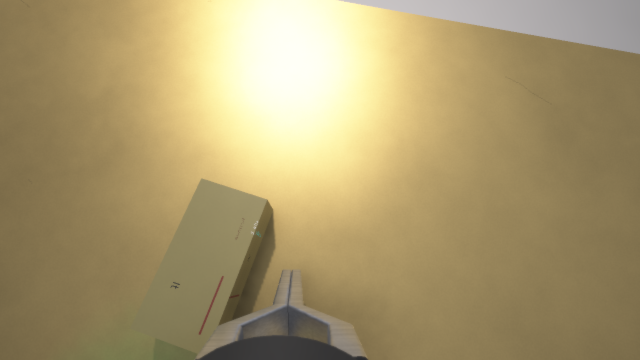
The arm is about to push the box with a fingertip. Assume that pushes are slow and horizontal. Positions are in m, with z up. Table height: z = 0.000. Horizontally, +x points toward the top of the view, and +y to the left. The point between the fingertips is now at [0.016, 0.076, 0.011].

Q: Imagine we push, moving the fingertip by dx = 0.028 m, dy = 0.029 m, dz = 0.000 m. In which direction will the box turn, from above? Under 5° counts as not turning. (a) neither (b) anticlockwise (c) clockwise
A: b

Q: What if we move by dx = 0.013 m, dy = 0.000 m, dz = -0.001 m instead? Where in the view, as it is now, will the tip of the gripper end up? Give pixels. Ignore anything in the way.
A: [293, 261]
